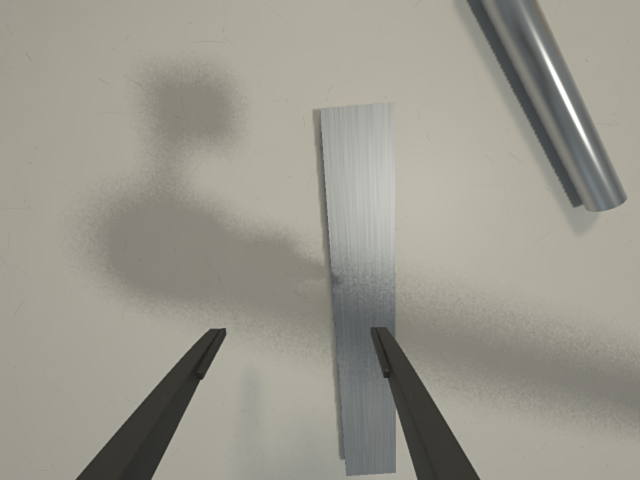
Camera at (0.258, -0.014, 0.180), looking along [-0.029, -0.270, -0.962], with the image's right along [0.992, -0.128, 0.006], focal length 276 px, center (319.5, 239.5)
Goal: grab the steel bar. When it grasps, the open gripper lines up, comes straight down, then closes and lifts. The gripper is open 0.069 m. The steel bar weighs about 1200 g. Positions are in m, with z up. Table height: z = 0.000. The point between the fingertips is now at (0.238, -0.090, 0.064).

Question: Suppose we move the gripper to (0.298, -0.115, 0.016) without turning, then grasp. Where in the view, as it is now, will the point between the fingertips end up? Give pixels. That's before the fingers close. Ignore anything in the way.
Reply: (397, 310)

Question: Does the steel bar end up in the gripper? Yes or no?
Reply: No
